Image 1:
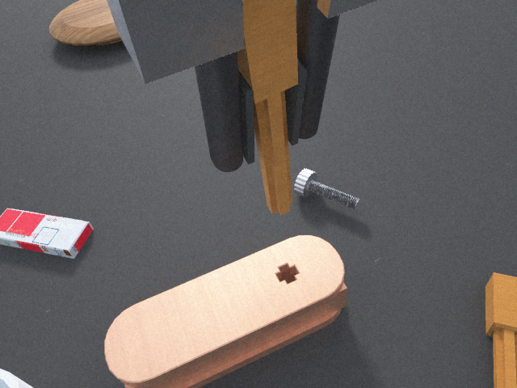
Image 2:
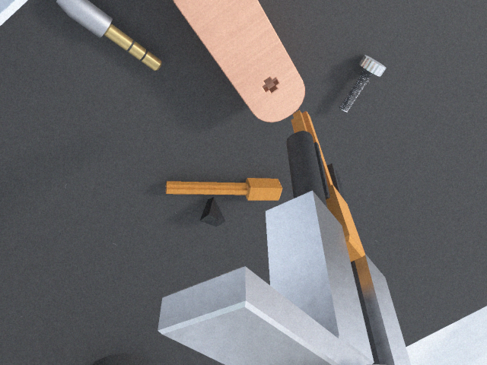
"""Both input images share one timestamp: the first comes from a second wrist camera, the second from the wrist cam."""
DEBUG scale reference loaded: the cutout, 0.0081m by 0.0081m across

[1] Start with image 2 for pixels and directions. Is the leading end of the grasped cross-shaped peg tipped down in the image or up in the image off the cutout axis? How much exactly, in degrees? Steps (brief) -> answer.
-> Leading end at (300, 118)
10 mm back along its center line: (304, 130)
If it were straight, that would be at (308, 129)
The difference has a component of 0.7 px down in the image
At about 2.11 px/mm, that's 0.7 / 2.11 = 0.3 mm
Its tail end leans asin(0.3 / 10) = 2° that way, so its leading end points up in the image
=> 2° up

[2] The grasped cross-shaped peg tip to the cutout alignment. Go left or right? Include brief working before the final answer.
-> Leading end at (300, 118), cutout at (270, 85)
Gap along the axis ≈ 36.7 mm
Pushed straight in, it lands at (277, 83)
Its miss has a component of 6.3 px right
Scale that way ≈ 1.91 px/mm
Offset = 6.3 / 1.91 = 3.3 mm
=> left

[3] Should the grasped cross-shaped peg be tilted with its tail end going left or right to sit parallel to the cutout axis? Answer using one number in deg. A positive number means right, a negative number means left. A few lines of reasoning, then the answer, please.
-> Leading end at (300, 118)
10 mm back along its center line: (304, 130)
If it were straight, that would be at (308, 129)
The difference has a component of 3.9 px left
At about 2.3 px/mm, that's 3.9 / 2.3 = 1.7 mm
Its tail end leans asin(1.7 / 10) = 10° that way, so its leading end points right
=> 10
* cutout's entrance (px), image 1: (287, 273)
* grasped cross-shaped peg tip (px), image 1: (279, 205)
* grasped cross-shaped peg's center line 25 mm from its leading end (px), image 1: (274, 159)
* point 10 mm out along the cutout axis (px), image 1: (285, 258)
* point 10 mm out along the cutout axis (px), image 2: (276, 93)
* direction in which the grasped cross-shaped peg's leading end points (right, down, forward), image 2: [-0.04, -0.64, 0.77]
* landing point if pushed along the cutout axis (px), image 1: (286, 265)
